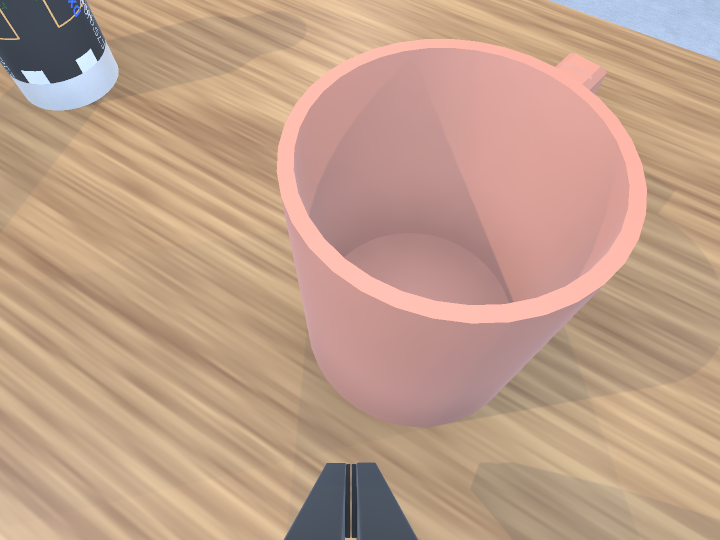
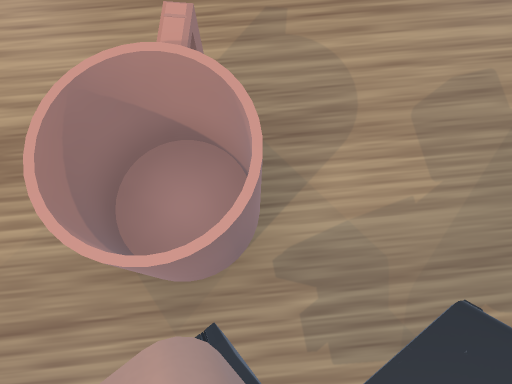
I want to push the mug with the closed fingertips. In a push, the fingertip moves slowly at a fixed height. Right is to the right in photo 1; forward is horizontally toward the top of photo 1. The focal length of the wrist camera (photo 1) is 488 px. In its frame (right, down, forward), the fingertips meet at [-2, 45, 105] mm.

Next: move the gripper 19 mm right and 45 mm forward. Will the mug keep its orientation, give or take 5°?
Yes.

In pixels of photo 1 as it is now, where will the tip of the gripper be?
[424, 293]

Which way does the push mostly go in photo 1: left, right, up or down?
up

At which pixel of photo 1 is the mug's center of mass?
[439, 256]
